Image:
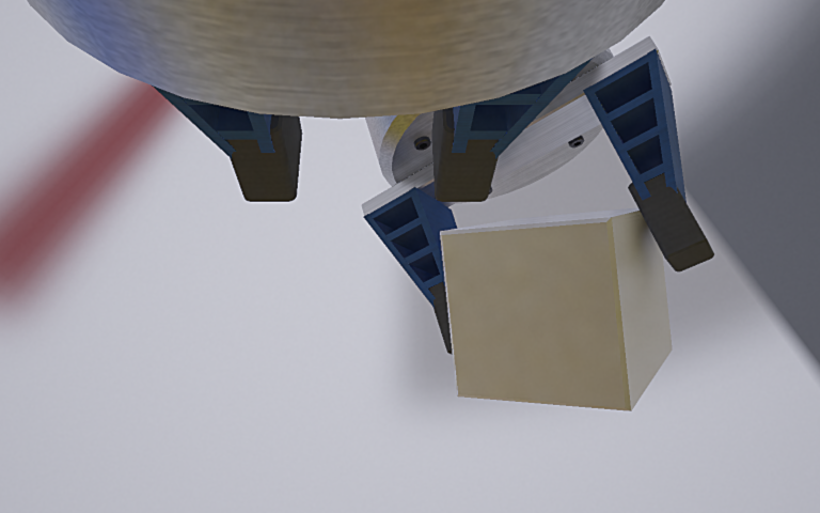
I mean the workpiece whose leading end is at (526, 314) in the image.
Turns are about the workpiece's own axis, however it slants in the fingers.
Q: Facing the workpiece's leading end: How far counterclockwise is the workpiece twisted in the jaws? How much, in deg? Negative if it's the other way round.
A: -21.8

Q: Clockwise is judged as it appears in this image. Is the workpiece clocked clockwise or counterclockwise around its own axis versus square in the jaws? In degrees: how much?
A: 21.8 degrees clockwise

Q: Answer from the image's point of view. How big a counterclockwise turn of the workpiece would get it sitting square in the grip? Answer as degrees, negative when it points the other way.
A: 21.8

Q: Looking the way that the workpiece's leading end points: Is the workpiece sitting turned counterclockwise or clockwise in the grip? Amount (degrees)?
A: 21.8 degrees counterclockwise
